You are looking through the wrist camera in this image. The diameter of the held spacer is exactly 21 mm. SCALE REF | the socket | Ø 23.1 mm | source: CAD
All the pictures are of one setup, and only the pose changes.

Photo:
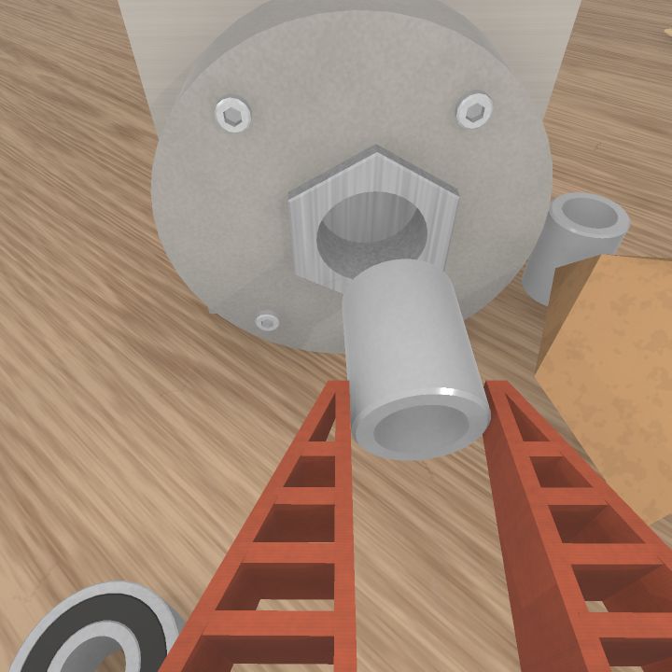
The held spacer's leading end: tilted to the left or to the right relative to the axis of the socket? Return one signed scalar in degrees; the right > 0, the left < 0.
-1
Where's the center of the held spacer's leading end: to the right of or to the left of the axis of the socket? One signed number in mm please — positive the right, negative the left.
3.5

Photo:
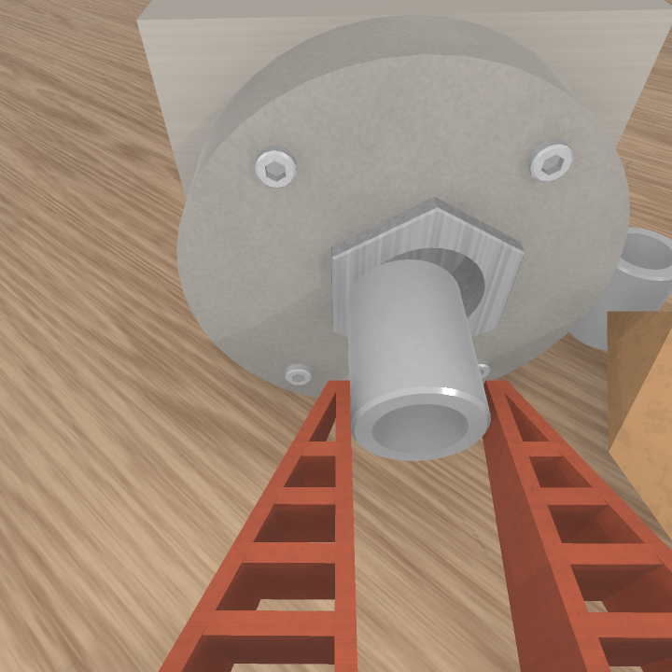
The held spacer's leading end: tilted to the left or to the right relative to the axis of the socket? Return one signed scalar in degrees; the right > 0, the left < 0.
2
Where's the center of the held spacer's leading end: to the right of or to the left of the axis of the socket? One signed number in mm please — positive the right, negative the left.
-3.6

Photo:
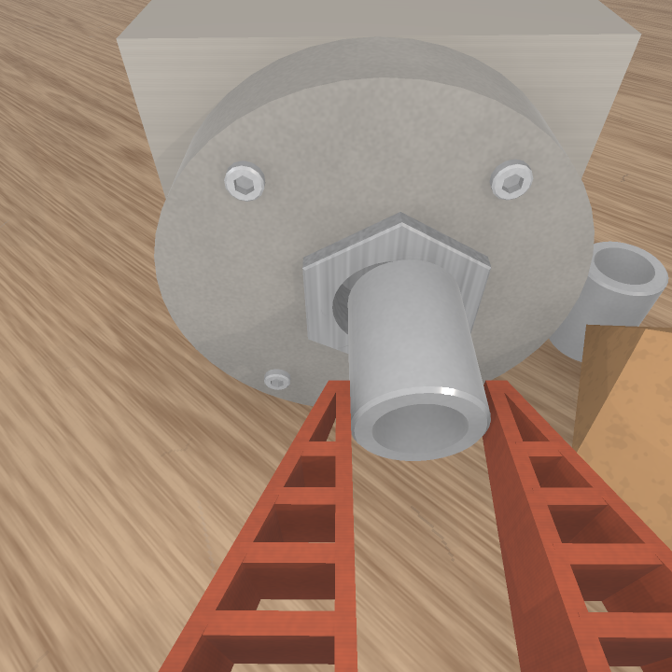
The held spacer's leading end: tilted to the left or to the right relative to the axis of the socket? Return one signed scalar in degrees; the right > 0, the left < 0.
0
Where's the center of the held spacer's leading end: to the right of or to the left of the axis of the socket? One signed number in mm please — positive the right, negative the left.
2.2

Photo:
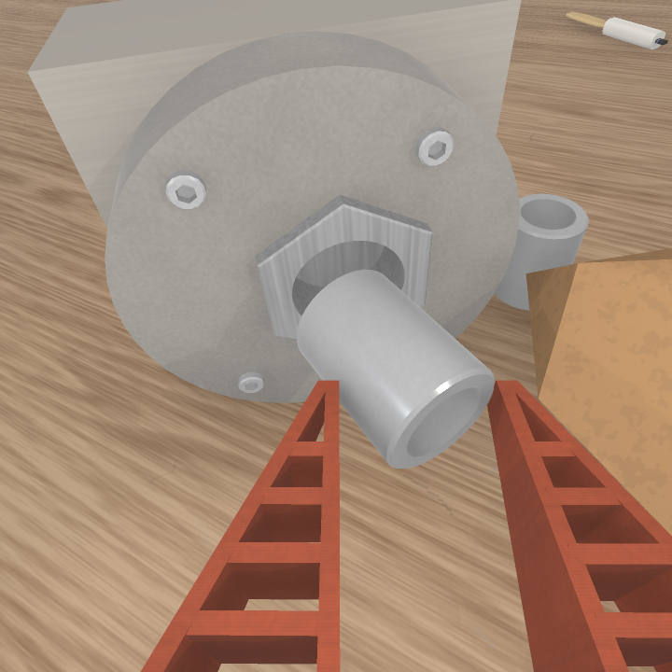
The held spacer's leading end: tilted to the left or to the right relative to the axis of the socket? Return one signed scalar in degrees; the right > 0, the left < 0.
-20
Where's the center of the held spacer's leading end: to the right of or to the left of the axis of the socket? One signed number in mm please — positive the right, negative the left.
-2.4

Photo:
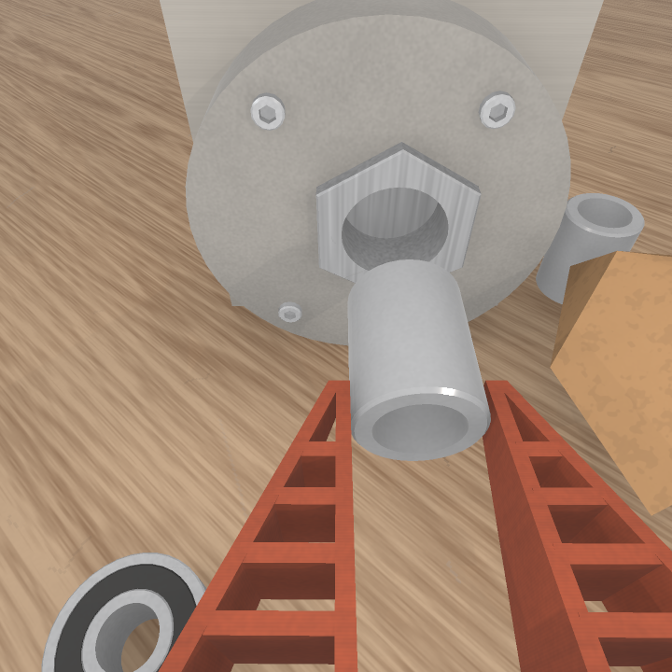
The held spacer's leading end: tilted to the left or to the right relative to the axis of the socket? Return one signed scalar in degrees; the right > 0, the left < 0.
0
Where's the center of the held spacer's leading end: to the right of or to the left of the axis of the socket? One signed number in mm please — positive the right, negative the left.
0.0

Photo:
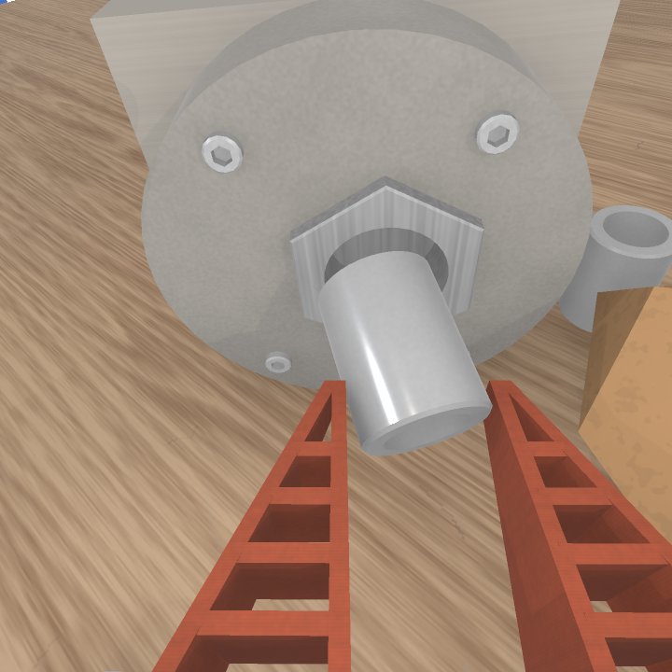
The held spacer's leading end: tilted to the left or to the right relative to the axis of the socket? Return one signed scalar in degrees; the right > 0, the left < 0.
-14
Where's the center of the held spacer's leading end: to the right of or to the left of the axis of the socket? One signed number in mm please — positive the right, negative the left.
-2.3

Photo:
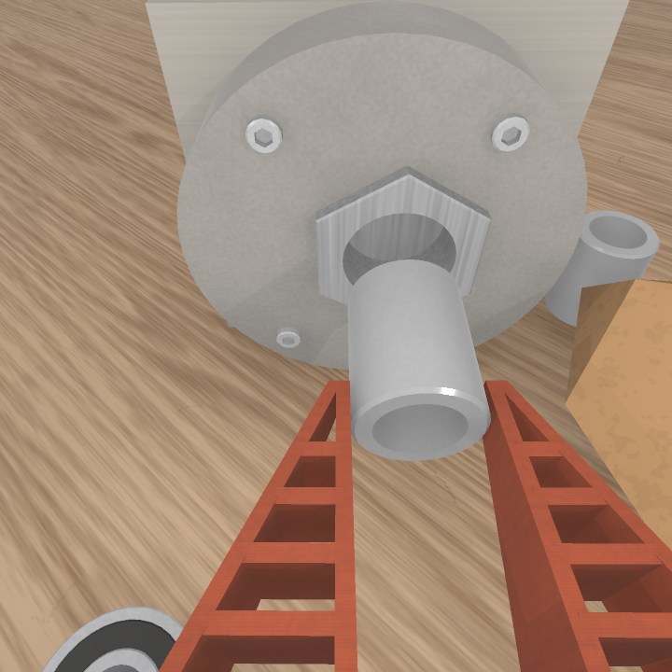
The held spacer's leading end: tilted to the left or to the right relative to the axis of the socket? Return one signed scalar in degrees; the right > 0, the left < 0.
0
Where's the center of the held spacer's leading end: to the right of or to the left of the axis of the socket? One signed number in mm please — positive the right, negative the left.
-0.2

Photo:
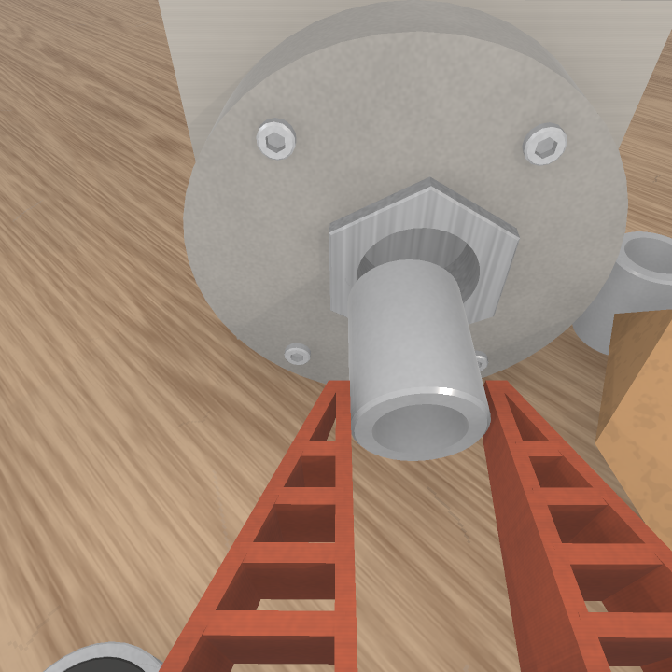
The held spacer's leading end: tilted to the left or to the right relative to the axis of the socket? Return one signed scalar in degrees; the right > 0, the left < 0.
-3
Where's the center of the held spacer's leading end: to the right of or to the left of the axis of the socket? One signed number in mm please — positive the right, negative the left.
-2.9
